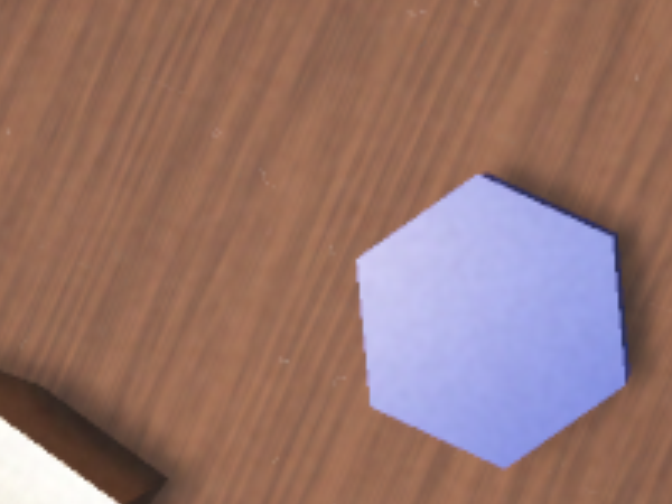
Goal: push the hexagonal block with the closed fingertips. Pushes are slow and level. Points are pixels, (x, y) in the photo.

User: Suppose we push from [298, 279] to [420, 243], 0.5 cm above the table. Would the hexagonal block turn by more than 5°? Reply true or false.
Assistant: true
